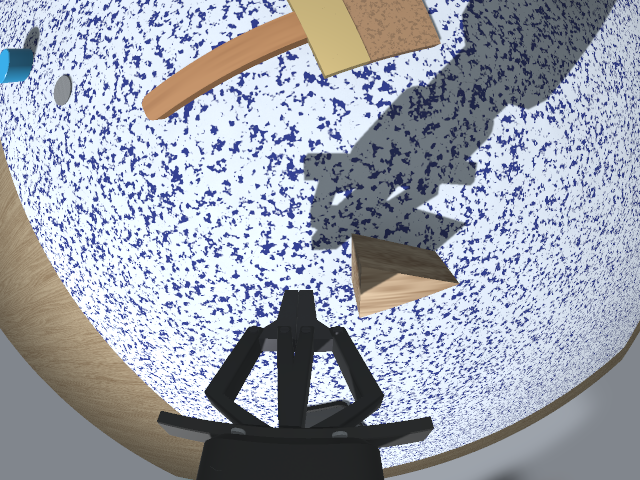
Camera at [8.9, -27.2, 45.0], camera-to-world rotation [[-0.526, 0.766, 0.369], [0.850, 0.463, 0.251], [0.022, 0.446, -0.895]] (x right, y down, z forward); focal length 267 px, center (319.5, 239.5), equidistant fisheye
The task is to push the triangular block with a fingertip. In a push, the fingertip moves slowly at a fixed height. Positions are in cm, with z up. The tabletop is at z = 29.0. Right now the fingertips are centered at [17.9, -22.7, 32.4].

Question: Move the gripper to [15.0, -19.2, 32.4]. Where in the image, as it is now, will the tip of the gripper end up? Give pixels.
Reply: [374, 286]

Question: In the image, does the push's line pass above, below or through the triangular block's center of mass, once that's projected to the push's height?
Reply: Through it

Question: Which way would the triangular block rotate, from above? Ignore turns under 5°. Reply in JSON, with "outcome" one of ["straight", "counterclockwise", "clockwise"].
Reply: {"outcome": "straight"}

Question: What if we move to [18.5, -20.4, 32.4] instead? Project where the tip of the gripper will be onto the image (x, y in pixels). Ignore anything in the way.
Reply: [326, 316]

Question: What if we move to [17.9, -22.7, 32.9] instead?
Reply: [298, 301]

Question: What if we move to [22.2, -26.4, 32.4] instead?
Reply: [219, 315]

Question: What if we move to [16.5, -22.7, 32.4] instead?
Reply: [311, 280]

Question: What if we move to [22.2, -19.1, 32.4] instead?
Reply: [313, 354]

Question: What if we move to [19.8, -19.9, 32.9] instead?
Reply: [322, 337]

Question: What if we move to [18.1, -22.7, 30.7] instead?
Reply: [298, 282]
